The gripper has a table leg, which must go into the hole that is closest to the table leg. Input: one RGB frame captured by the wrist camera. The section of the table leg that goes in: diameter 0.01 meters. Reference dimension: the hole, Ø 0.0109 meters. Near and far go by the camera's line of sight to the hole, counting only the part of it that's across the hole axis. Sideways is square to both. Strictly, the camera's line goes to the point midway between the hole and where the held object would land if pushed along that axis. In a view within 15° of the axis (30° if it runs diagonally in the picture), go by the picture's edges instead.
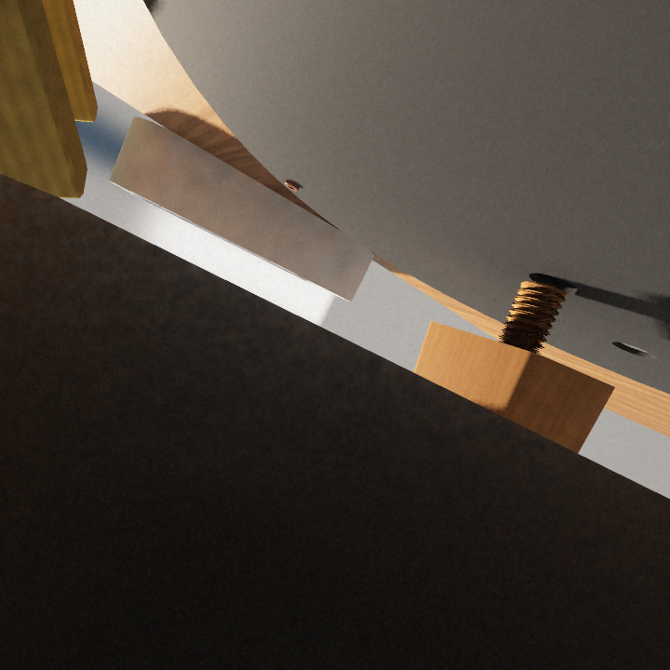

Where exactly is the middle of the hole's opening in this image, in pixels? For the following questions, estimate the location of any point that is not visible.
(553, 284)
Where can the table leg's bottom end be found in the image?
(544, 288)
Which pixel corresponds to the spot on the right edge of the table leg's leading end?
(567, 294)
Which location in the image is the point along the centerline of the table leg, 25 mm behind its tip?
(499, 389)
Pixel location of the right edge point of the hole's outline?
(579, 293)
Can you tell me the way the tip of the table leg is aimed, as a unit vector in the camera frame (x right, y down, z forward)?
[0.35, -0.93, -0.11]
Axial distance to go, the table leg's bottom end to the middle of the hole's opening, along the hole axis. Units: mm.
1.7 mm
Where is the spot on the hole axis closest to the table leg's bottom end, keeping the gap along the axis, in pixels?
(549, 290)
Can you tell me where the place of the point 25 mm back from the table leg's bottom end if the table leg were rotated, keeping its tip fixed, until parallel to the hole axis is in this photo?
(489, 384)
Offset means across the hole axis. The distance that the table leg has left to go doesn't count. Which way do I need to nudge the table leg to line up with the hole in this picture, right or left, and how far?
Right, 1.3 mm
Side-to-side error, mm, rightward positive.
-1.3 mm
